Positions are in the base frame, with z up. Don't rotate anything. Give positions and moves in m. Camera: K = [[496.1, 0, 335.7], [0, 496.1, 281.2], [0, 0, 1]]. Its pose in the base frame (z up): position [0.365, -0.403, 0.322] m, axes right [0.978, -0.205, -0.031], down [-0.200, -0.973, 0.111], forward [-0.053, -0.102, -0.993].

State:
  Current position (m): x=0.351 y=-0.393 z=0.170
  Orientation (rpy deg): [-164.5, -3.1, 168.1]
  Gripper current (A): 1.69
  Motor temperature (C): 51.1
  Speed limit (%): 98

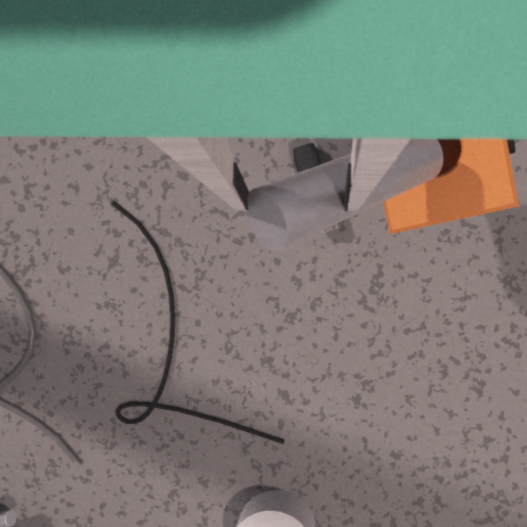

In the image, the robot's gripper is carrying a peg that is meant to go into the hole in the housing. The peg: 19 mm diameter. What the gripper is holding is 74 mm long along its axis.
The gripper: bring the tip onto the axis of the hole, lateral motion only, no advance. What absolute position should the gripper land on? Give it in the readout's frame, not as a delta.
x=0.354 y=-0.390 z=0.171

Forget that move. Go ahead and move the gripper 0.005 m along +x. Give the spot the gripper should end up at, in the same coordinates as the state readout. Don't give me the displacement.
x=0.356 y=-0.393 z=0.170
